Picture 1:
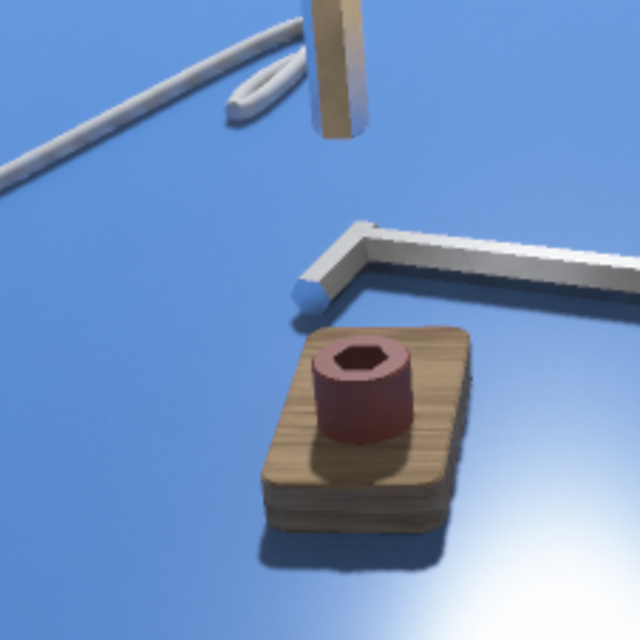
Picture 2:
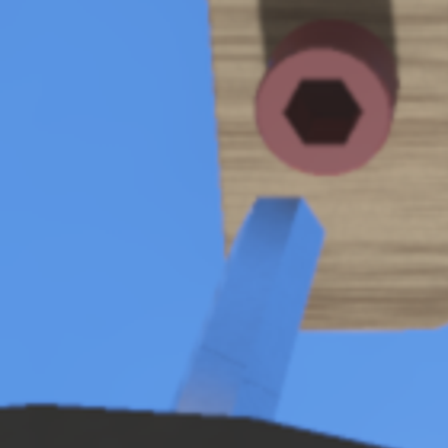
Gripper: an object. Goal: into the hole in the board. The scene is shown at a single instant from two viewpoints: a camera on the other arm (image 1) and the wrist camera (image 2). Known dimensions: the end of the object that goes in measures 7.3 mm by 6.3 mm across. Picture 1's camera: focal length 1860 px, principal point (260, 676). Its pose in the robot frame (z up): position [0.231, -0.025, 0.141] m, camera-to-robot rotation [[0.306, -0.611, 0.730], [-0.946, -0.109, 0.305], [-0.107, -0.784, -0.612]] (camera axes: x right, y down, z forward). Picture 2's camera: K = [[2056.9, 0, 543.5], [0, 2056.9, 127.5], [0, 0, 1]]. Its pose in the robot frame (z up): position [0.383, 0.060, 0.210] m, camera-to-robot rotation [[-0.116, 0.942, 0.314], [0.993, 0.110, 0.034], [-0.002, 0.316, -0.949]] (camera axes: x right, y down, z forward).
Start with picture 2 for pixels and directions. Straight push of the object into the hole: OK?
Yes. It's lined up and straight, so slide it straight in.

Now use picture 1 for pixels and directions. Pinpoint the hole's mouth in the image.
(360, 357)

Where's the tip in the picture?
(341, 131)

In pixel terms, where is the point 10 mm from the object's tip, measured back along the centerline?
(335, 53)

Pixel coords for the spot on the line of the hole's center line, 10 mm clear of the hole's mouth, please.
(355, 291)

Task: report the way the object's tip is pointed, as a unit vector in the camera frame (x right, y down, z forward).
[0.11, 0.79, 0.61]

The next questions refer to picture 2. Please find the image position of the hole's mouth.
(323, 112)

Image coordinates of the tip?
(282, 230)

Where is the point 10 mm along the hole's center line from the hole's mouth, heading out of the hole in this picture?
(311, 145)

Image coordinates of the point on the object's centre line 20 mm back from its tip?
(249, 330)

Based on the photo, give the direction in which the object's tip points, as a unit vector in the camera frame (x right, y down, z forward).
[0.00, -0.32, 0.95]

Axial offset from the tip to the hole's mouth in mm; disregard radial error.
32 mm

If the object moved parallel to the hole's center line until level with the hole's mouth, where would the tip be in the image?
(322, 110)

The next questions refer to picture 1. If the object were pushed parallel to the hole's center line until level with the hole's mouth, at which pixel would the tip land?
(360, 358)
